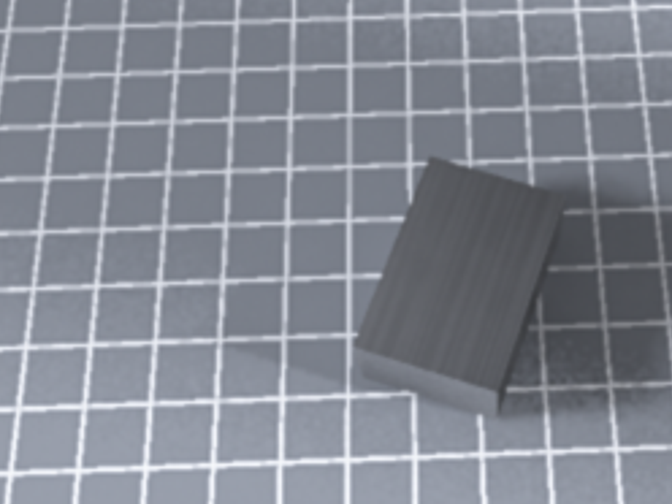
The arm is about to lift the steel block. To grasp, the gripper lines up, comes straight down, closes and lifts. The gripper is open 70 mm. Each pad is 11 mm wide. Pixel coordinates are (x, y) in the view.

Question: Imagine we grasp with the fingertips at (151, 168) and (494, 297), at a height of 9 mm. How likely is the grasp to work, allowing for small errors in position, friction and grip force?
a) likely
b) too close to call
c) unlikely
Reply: c
